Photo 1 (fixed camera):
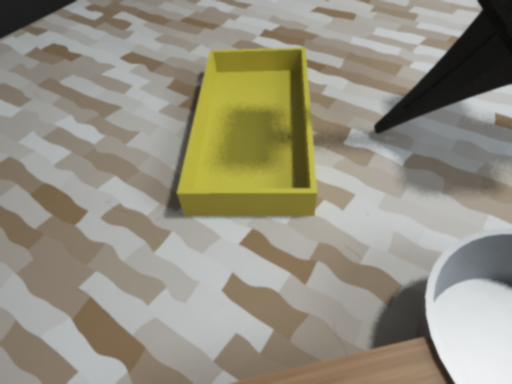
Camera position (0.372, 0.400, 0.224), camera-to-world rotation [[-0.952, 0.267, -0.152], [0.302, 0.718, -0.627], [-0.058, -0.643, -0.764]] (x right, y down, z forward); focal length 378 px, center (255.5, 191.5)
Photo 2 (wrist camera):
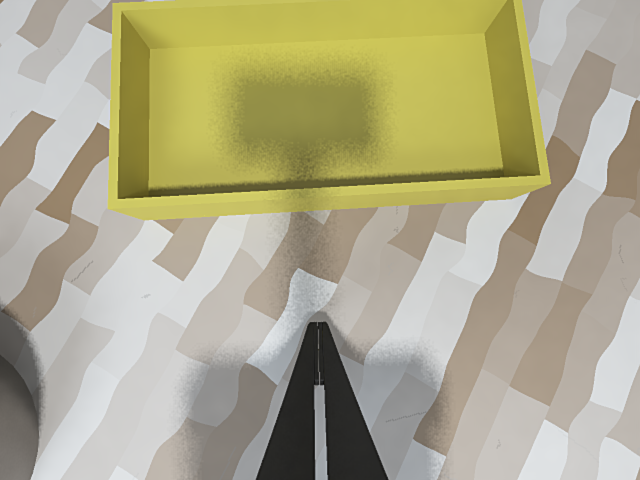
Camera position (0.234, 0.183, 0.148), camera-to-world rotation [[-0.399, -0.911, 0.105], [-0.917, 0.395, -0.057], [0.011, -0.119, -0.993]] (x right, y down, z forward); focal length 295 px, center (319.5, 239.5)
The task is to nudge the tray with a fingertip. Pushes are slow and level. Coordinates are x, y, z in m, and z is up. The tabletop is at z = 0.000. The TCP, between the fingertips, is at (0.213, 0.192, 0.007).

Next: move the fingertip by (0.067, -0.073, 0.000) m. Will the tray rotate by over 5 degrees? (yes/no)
yes

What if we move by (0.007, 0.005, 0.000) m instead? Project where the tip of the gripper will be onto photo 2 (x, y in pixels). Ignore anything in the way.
(301, 315)

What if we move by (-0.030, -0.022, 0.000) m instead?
(387, 365)

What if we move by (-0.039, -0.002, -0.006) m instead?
(353, 398)

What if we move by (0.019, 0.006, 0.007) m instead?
(289, 292)
